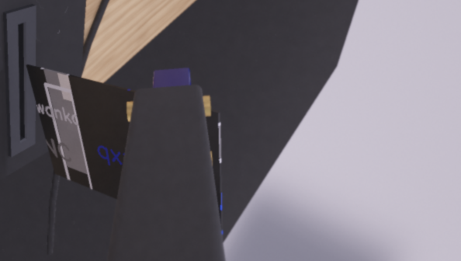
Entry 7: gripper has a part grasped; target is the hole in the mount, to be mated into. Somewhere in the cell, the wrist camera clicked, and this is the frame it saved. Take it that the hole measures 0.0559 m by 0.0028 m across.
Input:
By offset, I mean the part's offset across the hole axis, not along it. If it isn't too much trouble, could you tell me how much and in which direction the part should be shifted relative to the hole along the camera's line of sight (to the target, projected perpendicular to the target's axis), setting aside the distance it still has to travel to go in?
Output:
6.8 mm toward the camera
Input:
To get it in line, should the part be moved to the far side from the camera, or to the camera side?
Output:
To the camera side, 6.8 mm.
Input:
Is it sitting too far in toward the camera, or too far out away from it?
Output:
Too far out away from it
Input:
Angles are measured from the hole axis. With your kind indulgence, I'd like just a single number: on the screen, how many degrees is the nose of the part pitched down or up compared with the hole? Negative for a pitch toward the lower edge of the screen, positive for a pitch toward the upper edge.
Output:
-8°
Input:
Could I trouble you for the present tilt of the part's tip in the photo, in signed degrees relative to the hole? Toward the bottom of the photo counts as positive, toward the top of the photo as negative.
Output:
+8°
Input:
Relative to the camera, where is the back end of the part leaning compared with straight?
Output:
Toward the camera
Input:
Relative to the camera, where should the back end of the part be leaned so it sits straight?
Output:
Away from the camera
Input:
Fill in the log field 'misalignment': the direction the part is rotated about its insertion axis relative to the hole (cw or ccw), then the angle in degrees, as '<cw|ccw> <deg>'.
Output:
ccw 6
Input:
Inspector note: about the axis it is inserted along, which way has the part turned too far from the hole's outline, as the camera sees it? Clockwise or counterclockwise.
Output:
counterclockwise
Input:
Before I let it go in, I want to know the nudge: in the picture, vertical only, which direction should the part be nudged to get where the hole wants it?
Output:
Up
